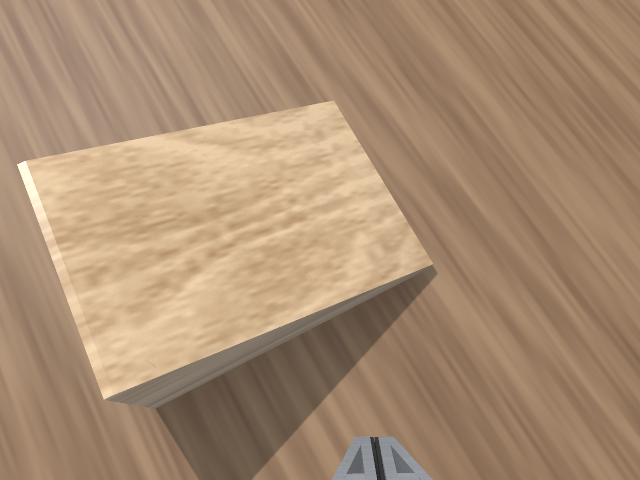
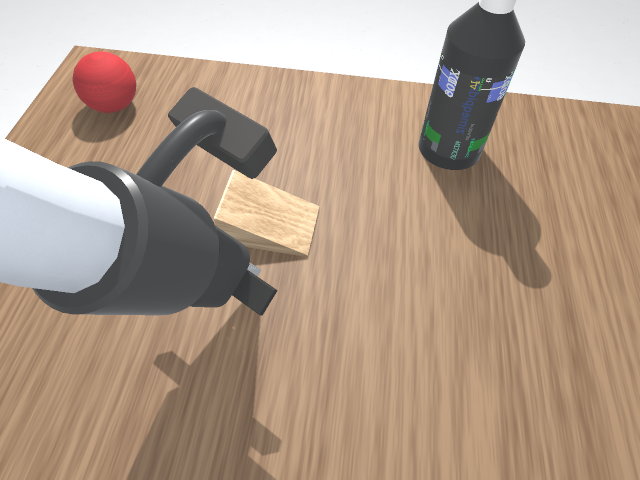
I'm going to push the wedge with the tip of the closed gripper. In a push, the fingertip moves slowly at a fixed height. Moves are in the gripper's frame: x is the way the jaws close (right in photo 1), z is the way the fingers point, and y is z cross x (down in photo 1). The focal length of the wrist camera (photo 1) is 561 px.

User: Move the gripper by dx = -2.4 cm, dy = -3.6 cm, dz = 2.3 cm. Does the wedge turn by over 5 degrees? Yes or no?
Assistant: Yes

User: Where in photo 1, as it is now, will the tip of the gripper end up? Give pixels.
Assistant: (269, 270)
